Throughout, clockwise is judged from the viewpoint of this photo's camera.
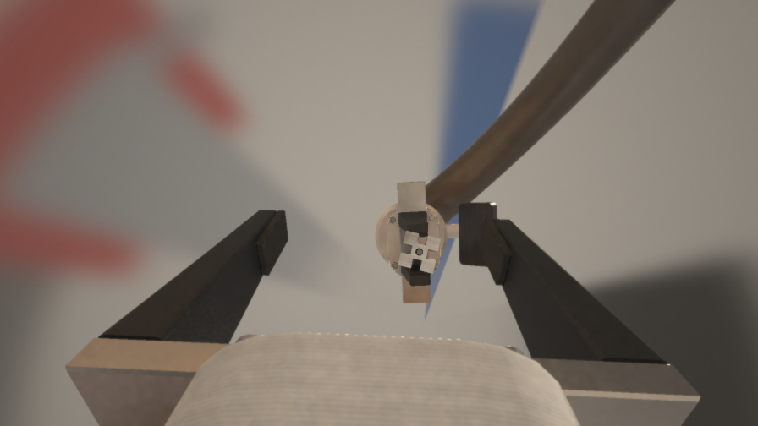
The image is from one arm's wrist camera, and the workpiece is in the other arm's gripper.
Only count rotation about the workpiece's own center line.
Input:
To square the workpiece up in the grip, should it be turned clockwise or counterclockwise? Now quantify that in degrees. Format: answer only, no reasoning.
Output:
counterclockwise, 16°
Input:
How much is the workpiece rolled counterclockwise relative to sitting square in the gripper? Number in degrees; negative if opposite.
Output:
-16
